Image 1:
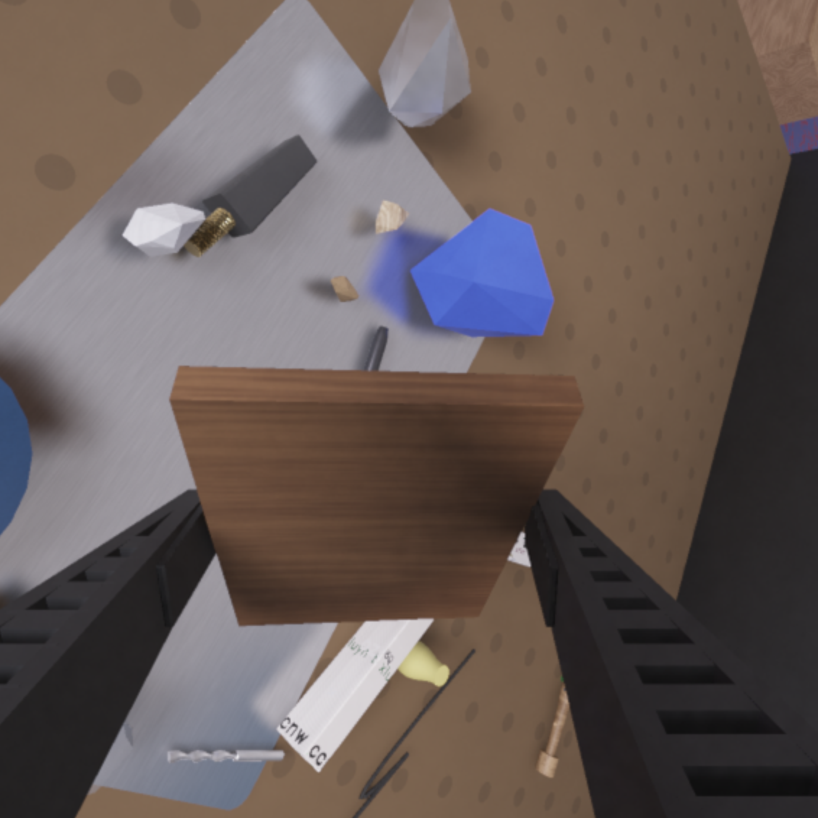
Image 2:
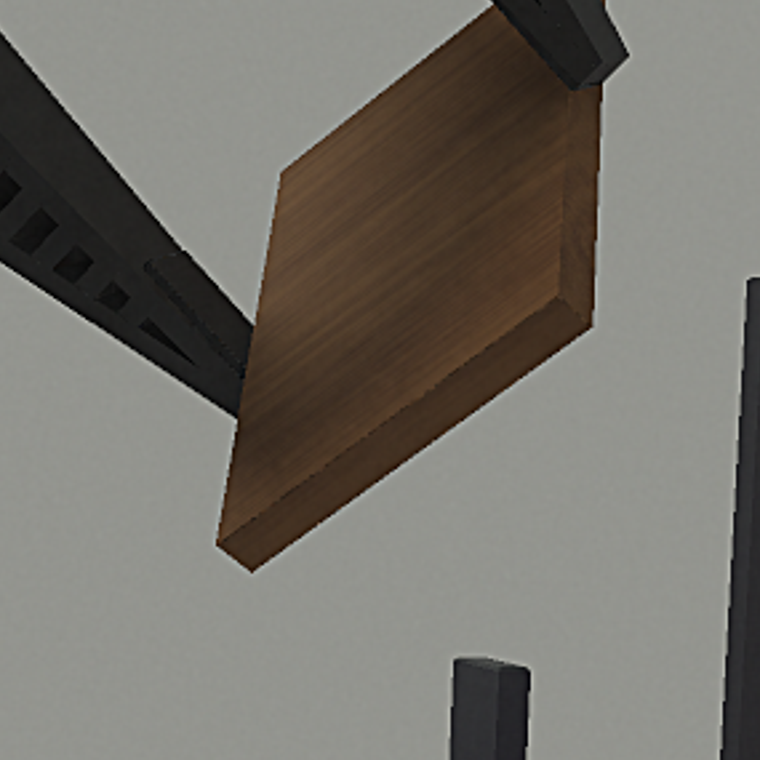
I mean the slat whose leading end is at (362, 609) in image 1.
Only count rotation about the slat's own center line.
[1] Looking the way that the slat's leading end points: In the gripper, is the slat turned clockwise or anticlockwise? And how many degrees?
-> anticlockwise, 4.7°
